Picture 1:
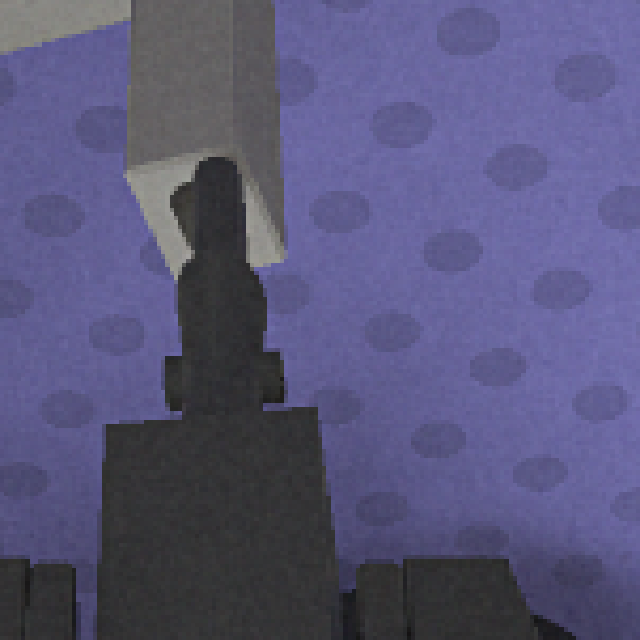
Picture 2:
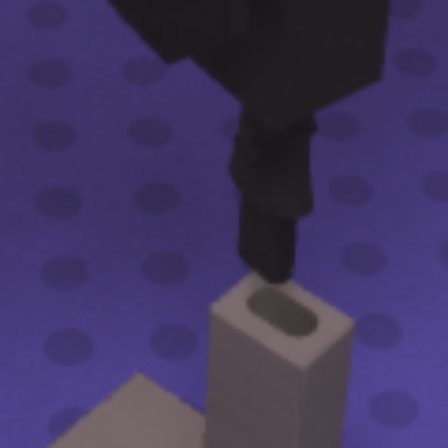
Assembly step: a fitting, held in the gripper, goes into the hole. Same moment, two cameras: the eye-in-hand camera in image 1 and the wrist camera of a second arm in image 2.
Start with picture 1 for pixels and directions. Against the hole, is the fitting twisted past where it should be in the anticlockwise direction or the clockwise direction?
clockwise
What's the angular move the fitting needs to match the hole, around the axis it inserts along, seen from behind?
11.4 degrees counterclockwise
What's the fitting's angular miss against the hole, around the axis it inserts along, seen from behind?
11.4 degrees clockwise
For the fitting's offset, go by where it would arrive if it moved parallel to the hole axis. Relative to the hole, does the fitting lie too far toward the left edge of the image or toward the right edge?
It lies too far toward the right edge.
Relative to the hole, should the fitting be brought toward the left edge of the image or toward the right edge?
It should be brought toward the left edge.
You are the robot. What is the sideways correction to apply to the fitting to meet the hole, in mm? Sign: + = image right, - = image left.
-0.9 mm
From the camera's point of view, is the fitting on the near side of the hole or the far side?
The near side.
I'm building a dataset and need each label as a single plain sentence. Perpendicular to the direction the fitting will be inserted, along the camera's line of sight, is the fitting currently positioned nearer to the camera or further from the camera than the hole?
It is positioned nearer to the camera.
